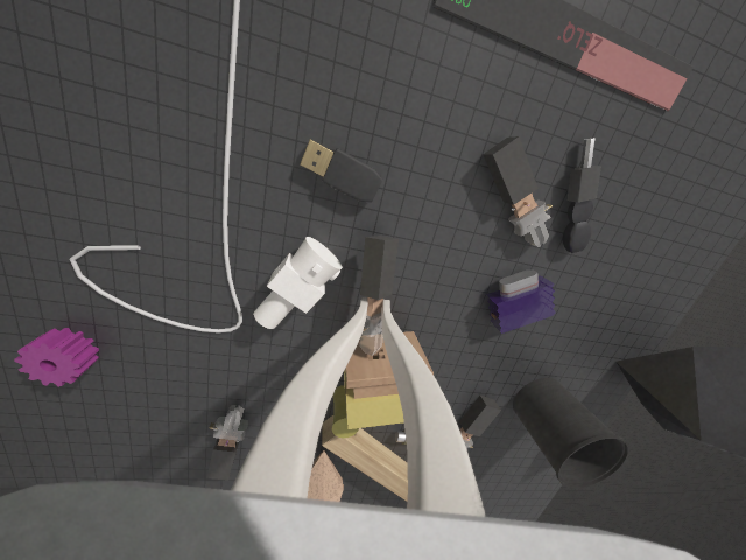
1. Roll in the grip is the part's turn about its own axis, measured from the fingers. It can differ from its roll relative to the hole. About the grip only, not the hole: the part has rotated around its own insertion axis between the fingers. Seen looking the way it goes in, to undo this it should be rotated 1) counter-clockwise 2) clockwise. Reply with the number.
1
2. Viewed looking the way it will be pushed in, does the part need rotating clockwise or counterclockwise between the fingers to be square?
counterclockwise
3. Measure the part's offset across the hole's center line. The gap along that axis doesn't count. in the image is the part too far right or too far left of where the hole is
too far left
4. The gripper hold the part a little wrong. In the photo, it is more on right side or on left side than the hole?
Left side
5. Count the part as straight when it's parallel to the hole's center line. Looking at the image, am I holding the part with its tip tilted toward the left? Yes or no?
Yes
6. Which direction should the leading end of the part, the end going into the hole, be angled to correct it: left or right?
right
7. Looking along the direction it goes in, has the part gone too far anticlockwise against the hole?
No
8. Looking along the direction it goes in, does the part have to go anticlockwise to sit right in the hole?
Yes
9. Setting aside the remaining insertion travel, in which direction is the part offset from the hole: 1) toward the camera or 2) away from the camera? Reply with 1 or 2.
1
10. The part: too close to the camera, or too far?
Too close
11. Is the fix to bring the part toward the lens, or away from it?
Away from the lens, 2.3 mm.
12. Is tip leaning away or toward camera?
toward
